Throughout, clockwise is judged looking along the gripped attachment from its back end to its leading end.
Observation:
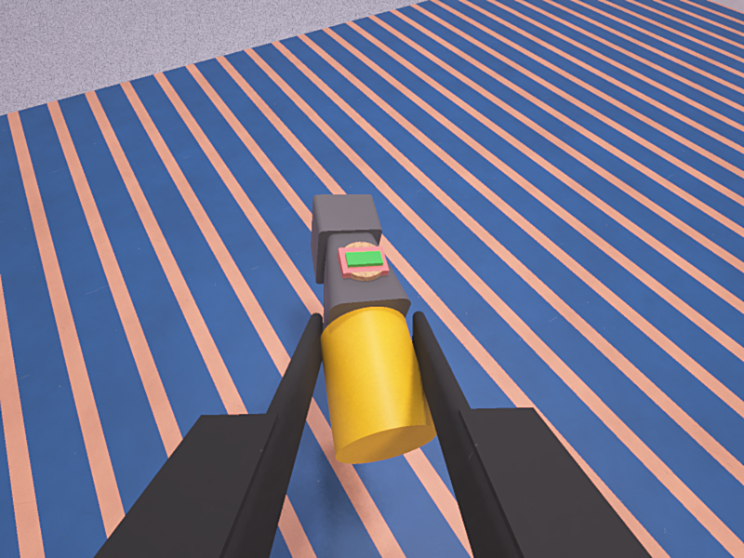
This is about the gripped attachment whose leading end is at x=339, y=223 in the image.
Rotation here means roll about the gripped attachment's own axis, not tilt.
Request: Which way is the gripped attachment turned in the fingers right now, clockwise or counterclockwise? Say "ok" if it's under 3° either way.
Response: clockwise
